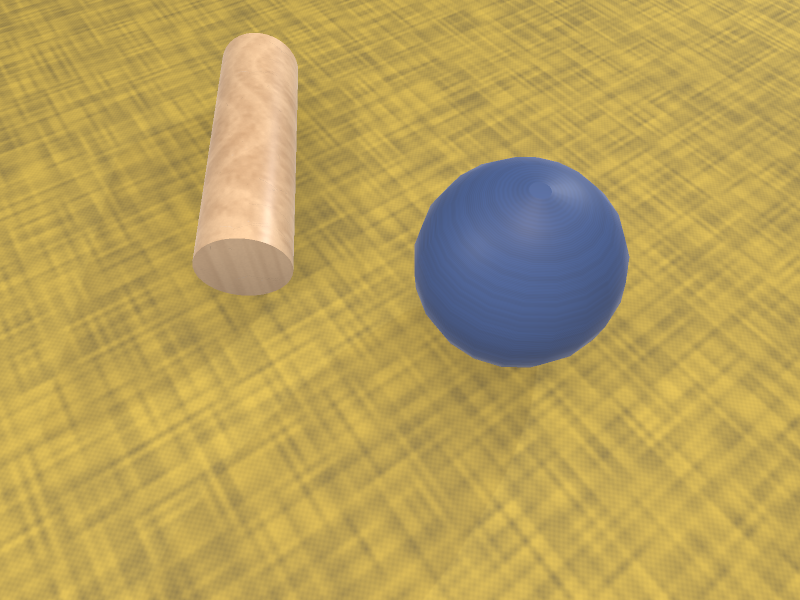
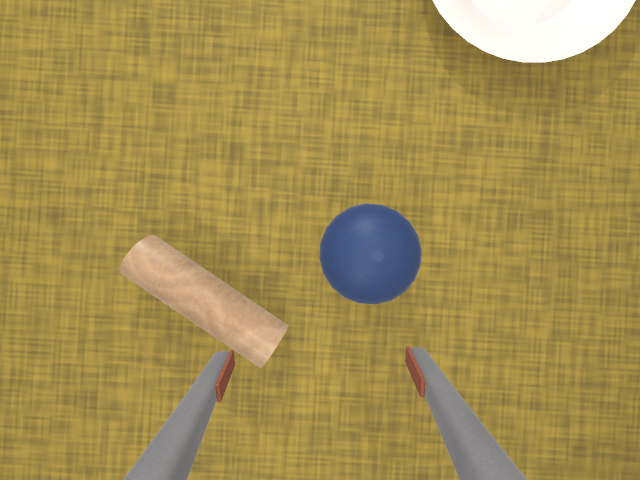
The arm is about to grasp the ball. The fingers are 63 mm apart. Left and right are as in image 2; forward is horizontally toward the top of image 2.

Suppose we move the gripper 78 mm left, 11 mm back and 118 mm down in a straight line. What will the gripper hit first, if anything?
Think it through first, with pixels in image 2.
Path of the gripper's tip: (320, 355) to (211, 314)
Height above the table: 134 mm to 16 mm
After 129 mm, a finger hits the wooden rod at (263, 319).
Answer: The wooden rod
